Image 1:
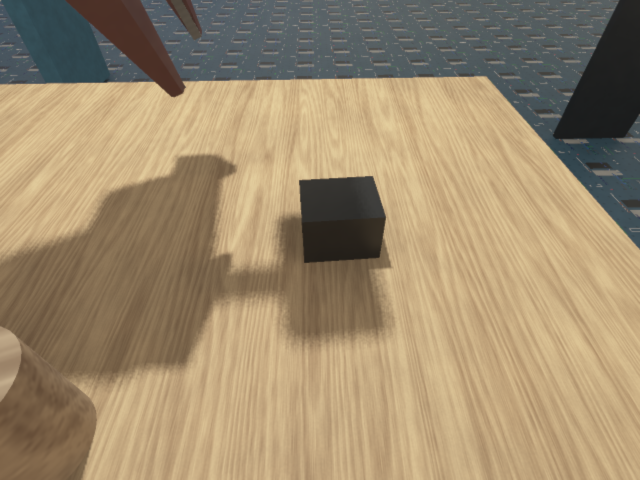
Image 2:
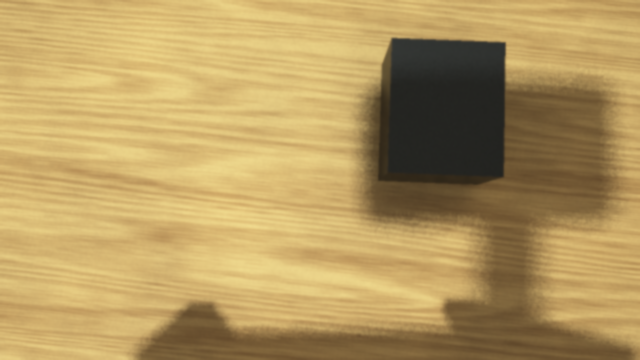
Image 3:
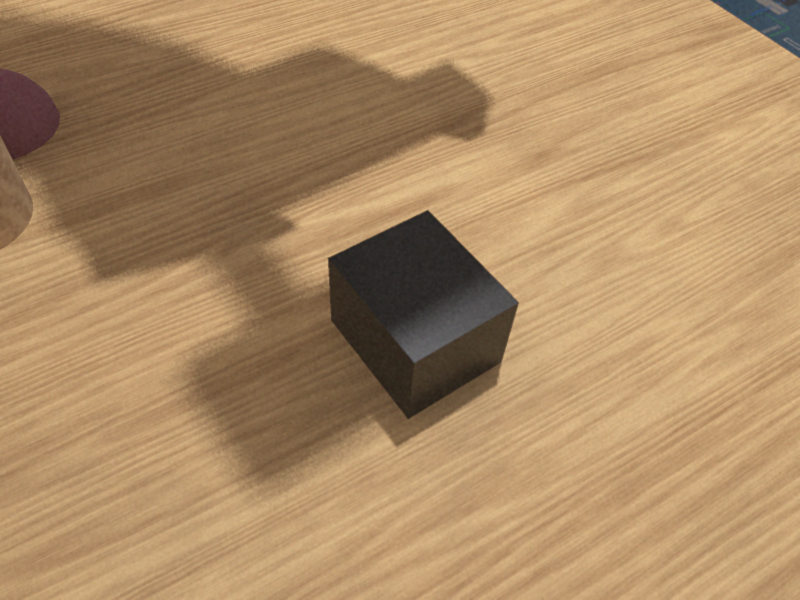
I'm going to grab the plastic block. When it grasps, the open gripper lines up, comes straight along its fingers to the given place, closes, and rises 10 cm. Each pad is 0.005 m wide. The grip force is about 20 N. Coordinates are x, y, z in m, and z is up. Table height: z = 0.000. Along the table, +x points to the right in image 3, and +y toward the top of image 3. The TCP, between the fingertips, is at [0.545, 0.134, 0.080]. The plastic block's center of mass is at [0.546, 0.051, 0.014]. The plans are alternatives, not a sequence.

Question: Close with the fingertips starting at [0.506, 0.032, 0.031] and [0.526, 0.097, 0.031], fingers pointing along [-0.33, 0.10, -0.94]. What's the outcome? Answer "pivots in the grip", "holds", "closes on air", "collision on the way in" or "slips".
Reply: closes on air

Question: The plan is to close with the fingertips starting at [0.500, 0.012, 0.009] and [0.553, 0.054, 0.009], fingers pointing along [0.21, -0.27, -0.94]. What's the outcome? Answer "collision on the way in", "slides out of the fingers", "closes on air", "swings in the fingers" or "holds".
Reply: collision on the way in

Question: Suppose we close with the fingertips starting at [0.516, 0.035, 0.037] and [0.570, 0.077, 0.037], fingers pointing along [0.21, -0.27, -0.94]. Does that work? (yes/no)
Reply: no

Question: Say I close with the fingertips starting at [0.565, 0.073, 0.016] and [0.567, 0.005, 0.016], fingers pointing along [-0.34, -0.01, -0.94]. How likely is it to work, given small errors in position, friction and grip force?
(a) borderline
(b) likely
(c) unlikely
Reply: c

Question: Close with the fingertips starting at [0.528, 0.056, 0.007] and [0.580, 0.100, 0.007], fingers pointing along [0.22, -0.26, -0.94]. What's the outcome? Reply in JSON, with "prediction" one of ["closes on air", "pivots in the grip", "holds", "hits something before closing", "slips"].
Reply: {"prediction": "hits something before closing"}

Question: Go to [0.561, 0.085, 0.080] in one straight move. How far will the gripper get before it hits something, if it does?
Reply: All the way

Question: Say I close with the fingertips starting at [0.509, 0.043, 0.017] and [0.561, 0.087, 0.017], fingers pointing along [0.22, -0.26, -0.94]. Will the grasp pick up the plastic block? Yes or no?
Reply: Yes

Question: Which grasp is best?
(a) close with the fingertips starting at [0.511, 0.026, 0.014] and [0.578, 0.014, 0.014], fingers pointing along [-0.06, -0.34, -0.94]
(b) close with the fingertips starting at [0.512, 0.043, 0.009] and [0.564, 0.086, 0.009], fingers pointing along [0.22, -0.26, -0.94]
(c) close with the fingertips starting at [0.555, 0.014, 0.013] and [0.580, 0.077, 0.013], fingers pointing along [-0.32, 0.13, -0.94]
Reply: (b)
